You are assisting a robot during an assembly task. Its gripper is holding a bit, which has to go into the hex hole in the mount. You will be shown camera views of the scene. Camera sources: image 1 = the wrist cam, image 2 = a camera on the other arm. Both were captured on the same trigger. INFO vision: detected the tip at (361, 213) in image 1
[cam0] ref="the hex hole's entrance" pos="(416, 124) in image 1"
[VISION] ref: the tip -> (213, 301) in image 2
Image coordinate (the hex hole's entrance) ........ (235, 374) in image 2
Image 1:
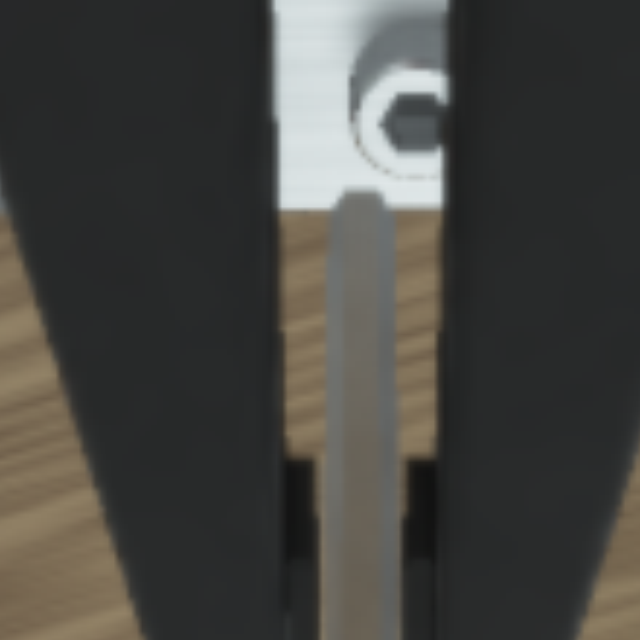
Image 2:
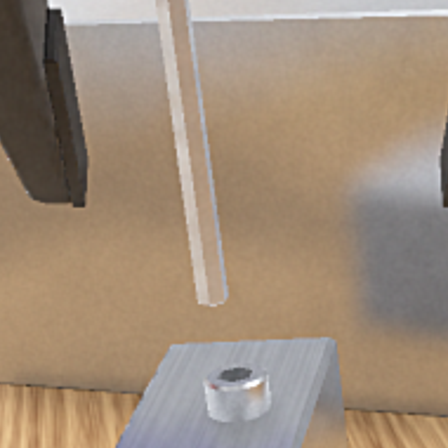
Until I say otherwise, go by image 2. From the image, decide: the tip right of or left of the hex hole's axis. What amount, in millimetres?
1.4 mm left
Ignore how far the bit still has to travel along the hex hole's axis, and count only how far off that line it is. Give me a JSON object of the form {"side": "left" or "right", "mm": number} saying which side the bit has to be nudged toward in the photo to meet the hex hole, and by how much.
{"side": "right", "mm": 1.4}
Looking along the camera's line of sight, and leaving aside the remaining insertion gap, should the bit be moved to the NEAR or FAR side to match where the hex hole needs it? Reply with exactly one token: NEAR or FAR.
FAR
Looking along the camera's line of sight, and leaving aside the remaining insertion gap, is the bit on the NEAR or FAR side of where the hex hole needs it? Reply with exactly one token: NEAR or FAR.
NEAR
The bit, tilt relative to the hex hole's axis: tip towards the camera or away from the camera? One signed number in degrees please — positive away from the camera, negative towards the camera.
0
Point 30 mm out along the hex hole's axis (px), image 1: (422, 409)
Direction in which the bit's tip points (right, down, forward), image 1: [0.00, -0.72, 0.70]
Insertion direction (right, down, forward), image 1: [0.00, -0.72, 0.70]
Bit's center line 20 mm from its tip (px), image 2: (191, 140)
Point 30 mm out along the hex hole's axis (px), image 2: (203, 141)
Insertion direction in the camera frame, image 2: [0.12, 0.92, 0.38]
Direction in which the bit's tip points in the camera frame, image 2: [0.12, 0.92, 0.38]
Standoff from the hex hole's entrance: 11.1 mm
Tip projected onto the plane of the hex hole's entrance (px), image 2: (225, 385)
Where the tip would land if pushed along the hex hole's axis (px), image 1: (361, 114)
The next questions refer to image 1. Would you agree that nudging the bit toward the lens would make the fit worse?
Yes
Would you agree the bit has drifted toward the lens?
Yes
